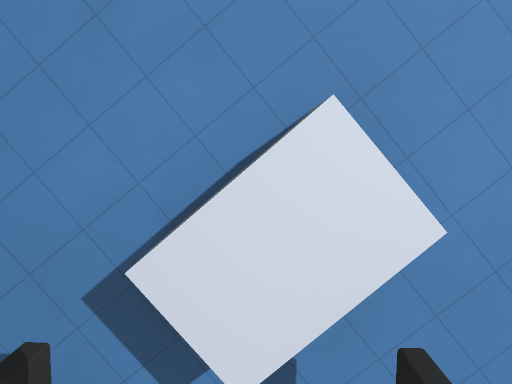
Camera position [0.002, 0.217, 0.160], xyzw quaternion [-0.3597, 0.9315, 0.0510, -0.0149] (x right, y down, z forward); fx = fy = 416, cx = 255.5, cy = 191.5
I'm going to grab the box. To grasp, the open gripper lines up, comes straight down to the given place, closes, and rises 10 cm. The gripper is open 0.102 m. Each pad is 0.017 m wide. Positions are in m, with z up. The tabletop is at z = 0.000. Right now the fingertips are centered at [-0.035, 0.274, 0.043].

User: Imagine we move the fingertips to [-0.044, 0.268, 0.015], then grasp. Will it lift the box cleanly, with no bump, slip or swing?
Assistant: No.

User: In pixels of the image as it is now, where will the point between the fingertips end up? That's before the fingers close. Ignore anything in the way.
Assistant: [258, 339]

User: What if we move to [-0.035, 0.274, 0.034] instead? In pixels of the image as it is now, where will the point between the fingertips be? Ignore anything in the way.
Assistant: [225, 360]

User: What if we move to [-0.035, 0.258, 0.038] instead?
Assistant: [259, 330]

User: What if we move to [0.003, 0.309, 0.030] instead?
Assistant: [70, 353]

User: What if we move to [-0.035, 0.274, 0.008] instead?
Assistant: [231, 325]
